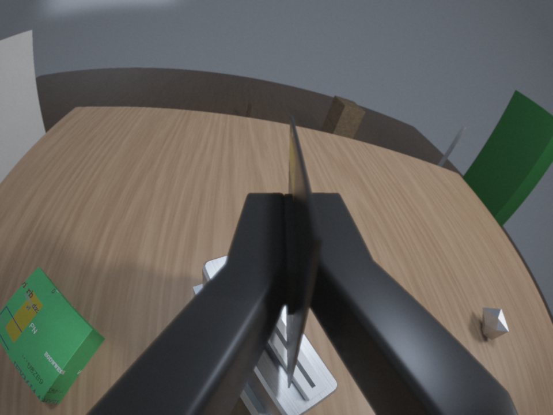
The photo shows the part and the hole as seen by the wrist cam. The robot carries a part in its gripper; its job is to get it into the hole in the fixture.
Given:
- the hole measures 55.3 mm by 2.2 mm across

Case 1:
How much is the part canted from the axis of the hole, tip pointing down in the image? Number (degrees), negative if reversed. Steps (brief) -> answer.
Tip at [287, 332]
50 mm back along its center line: [292, 263]
If it were straight, that would be at [337, 284]
The difference has a component of 19.7 px up in the image
At about 2.95 px/mm, that's 19.7 / 2.95 = 6.7 mm
Its tail end leans asin(6.7 / 50) = 8° that way, so its tip points down in the image
Answer: 8
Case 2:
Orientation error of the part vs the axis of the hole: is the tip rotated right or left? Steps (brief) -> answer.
Tip at [287, 332]
50 mm back along its center line: [292, 263]
If it were straight, that would be at [337, 284]
The difference has a component of 40.4 px left
At about 3.17 px/mm, that's 40.4 / 3.17 = 12.7 mm
Its tail end leans asin(12.7 / 50) = 15° that way, so its tip points right
Answer: Right
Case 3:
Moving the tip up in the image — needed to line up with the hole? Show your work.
Tip at [287, 332], hole at [282, 339]
Gap along the axis ≈ 3.7 mm
Pushed straight in, it lands at [285, 334]
Its miss has a component of 5.6 px up in the image
Scale that way ≈ 1.97 px/mm
Offset = 5.6 / 1.97 = 2.8 mm
Answer: No
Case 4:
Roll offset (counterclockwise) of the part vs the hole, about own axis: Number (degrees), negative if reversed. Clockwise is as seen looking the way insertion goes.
-32
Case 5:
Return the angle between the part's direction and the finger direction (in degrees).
90 degrees
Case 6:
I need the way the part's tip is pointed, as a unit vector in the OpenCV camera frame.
[0.00, 0.81, 0.59]
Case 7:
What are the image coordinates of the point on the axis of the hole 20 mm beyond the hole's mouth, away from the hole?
[296, 327]
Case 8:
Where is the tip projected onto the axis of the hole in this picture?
[284, 337]
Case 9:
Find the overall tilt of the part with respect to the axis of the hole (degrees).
17 degrees
